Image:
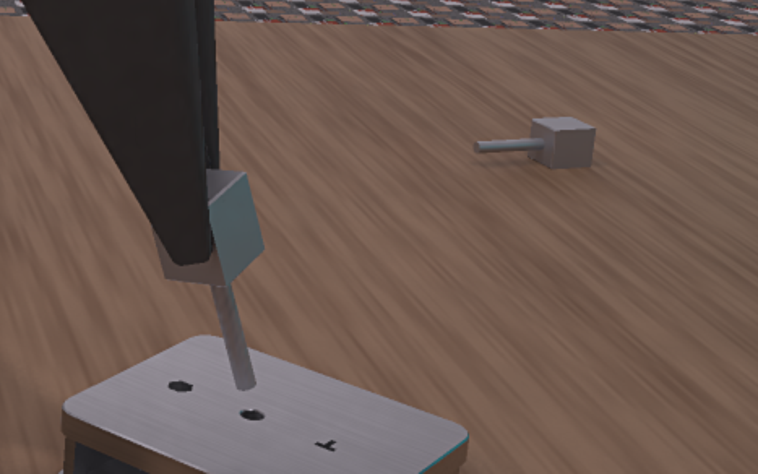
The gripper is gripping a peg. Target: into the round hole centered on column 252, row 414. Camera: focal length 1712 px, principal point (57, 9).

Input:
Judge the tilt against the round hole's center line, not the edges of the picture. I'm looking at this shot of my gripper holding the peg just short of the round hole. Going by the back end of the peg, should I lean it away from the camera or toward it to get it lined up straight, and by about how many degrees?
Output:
Away from the camera, 8°

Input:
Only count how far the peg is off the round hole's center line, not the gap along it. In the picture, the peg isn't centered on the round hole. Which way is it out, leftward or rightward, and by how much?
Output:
Leftward, 2.0 mm

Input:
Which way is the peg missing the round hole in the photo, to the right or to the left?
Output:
It's missing it to the left.

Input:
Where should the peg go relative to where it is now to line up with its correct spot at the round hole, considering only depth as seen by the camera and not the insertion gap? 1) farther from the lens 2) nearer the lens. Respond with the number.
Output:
1

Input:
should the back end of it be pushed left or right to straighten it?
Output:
right

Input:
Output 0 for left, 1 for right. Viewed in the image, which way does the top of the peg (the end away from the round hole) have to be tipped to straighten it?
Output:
1
